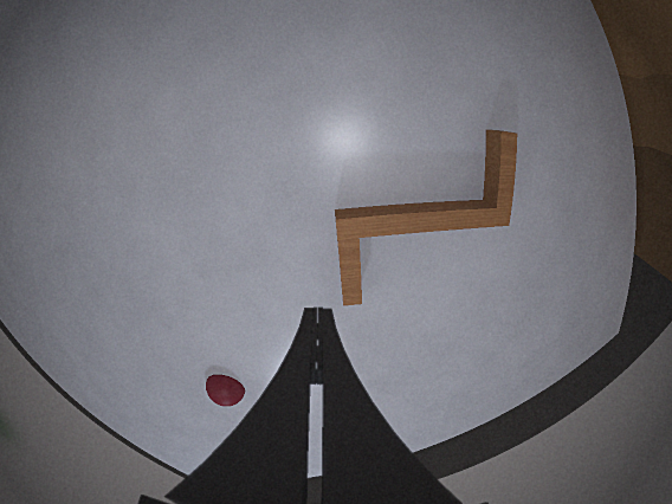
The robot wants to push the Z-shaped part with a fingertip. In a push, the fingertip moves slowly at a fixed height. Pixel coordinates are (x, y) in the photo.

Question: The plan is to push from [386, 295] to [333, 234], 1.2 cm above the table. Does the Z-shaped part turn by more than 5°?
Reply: Yes
